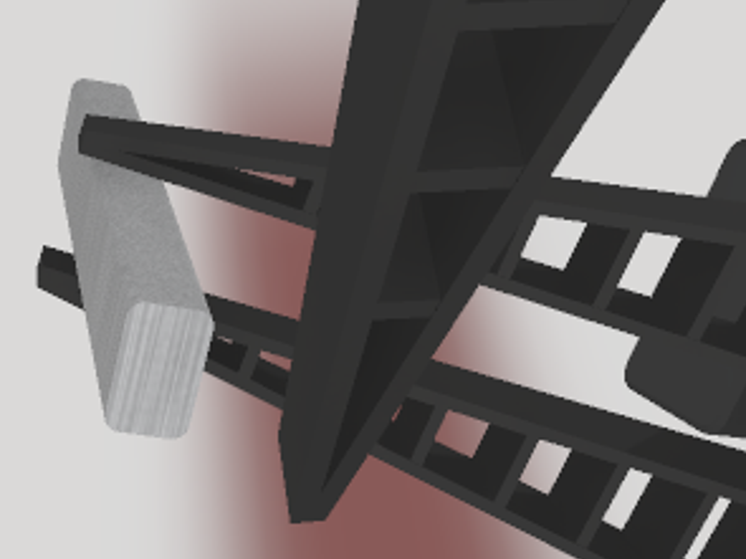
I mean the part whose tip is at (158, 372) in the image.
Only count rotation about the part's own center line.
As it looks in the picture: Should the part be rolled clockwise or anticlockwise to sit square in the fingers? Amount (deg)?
clockwise, 7.1°

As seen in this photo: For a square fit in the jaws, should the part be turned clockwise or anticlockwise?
clockwise

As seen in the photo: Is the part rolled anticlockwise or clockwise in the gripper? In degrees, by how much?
anticlockwise, 7.1°

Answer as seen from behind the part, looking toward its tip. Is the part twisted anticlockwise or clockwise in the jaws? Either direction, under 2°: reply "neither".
clockwise
